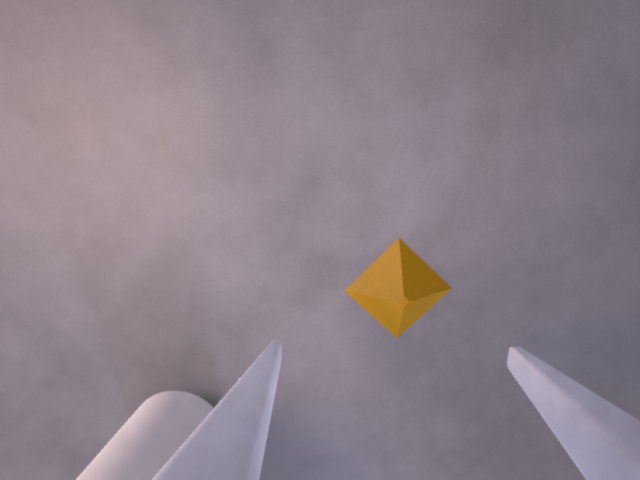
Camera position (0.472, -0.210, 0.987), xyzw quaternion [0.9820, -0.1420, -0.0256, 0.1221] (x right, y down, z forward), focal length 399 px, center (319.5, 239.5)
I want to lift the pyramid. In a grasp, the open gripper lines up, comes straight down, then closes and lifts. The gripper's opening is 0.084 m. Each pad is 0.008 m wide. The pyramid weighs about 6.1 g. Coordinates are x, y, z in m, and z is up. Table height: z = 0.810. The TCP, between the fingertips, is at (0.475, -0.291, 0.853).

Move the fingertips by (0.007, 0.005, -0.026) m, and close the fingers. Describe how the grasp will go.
The fingers miss it, and close on air.

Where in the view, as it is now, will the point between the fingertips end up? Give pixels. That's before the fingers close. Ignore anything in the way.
(397, 306)

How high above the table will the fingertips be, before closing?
0.017 m
